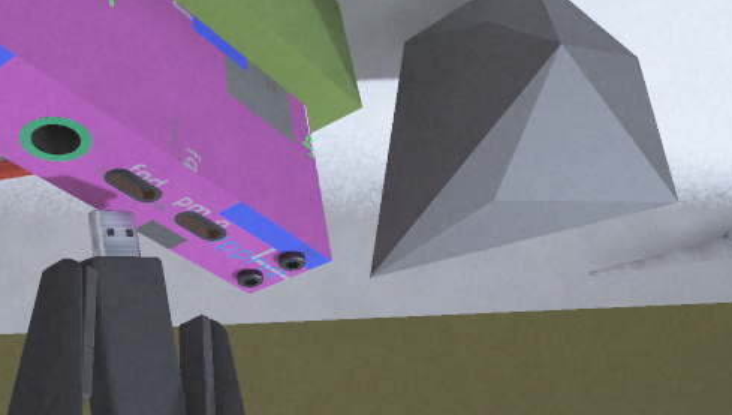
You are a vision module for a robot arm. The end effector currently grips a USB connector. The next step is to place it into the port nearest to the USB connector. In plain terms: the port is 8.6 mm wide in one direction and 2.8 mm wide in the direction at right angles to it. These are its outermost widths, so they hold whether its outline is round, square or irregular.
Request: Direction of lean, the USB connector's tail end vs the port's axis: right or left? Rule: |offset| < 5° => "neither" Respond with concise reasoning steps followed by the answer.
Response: Tip at [111, 212]
20 mm back along its center line: [131, 356]
If it were straight, that would be at [105, 346]
The difference has a component of 26.8 px right
At about 7.57 px/mm, that's 26.8 / 7.57 = 3.5 mm
Its tail end leans asin(3.5 / 20) = 10° that way, so its tip points left
Final answer: Right
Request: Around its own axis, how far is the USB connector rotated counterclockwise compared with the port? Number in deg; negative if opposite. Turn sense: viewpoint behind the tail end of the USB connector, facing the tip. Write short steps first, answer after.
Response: Across its tip, its midline runs from [89, 210] to [131, 213]
Matched to the port, that would run from [91, 210] to [130, 214]
So it's rolled about 4° counterclockwise
Final answer: 4
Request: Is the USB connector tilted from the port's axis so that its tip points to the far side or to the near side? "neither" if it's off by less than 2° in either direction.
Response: Near side
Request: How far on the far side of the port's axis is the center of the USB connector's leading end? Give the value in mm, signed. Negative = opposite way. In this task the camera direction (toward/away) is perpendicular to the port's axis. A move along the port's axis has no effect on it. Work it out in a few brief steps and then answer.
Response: Tip at [111, 212], port at [133, 186]
Gap along the axis ≈ 4.0 mm
Pushed straight in, it lands at [112, 189]
Its miss has a component of 4.0 px to the far side
Scale that way ≈ 3.8 px/mm
Offset = 4.0 / 3.8 = 1.1 mm
Final answer: 1.1
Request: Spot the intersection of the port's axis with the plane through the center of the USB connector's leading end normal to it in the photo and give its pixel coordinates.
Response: [132, 208]
